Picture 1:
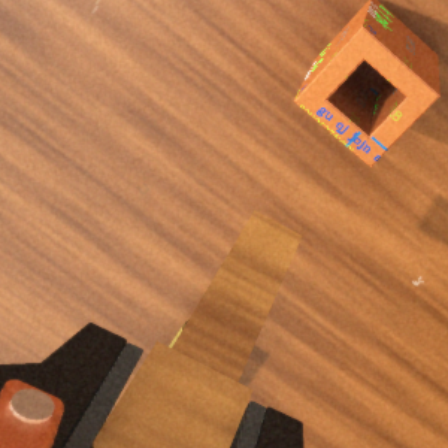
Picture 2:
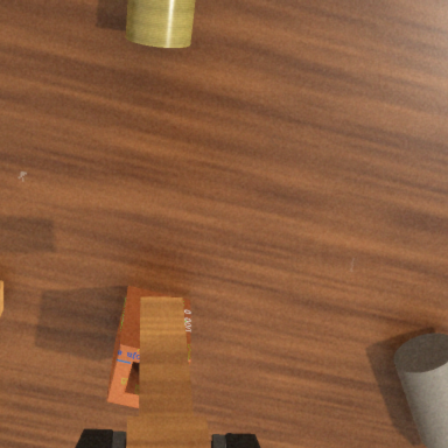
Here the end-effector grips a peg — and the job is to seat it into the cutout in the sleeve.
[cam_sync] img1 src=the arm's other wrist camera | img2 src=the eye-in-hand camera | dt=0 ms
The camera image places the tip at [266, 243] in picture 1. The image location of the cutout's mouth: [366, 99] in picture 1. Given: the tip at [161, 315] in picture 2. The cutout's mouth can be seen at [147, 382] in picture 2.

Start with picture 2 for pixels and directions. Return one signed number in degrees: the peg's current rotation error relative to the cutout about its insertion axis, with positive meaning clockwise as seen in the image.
-13
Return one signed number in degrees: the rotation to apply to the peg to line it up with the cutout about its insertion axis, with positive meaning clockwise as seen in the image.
13
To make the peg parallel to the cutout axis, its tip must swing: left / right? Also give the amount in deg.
3° right
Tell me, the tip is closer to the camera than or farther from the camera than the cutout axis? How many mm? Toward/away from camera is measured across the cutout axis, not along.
32.2 mm closer
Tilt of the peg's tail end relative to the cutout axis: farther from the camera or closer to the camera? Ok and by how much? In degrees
1° closer
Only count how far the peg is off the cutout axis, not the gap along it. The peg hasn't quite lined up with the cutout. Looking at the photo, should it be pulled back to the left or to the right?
It should be pulled back to the left.
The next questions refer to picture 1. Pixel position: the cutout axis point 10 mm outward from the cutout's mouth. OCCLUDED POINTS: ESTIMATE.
[363, 113]
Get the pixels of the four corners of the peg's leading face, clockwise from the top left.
[255, 209], [302, 235], [278, 276], [231, 251]
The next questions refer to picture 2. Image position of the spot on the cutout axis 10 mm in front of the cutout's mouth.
[145, 401]
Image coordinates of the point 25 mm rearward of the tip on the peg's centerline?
[163, 367]
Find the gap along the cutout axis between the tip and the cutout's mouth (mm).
15.3
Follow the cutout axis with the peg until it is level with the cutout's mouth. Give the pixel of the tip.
[162, 287]
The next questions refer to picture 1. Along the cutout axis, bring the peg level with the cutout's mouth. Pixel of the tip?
[279, 212]
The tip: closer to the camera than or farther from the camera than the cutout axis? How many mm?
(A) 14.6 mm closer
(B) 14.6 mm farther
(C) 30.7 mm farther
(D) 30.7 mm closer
C
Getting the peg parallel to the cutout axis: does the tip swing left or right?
Left
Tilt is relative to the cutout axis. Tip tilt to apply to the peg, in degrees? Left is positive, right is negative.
+3°
